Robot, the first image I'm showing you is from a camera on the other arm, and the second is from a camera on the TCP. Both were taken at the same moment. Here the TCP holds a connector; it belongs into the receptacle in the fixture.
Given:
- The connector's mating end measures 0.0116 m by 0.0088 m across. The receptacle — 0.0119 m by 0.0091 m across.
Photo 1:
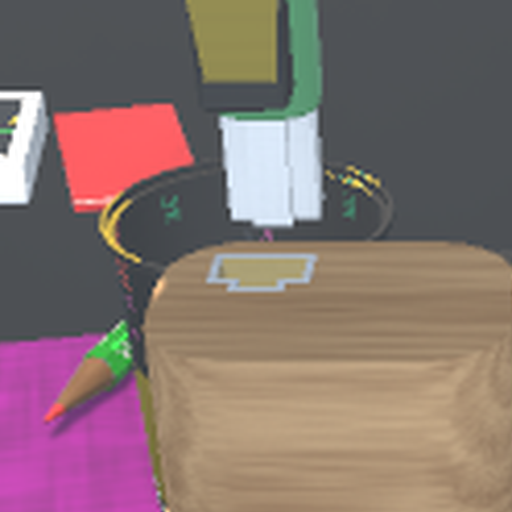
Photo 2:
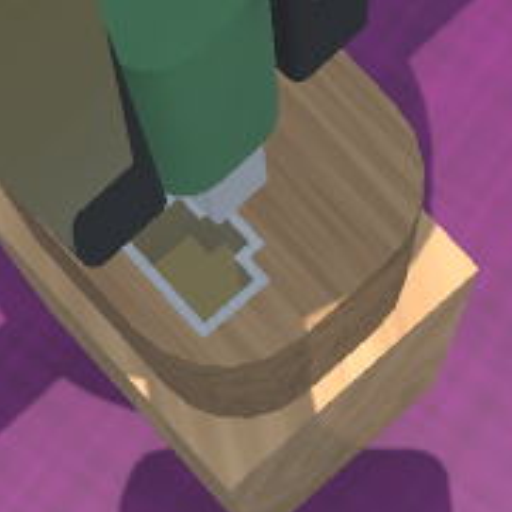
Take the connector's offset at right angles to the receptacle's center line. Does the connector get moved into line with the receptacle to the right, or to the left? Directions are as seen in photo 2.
left
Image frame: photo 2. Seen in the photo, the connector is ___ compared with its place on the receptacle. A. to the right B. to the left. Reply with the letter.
A
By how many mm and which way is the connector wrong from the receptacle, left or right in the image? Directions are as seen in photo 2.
3.6 mm right
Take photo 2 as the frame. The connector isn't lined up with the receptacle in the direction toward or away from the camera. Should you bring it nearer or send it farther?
Nearer
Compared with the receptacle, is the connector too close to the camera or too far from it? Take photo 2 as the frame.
Too far
